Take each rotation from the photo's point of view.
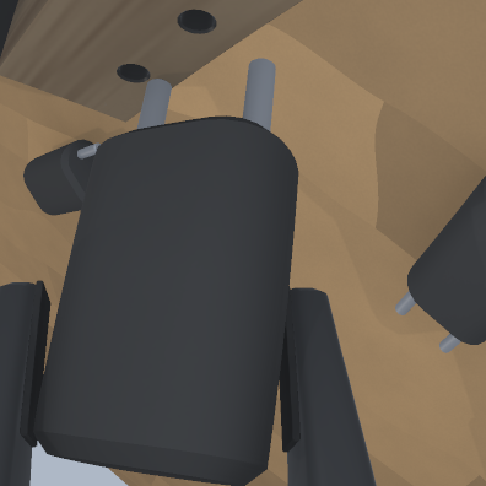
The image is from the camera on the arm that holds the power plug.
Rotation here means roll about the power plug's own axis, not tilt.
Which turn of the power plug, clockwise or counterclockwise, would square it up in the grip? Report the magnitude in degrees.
Clockwise, 29°
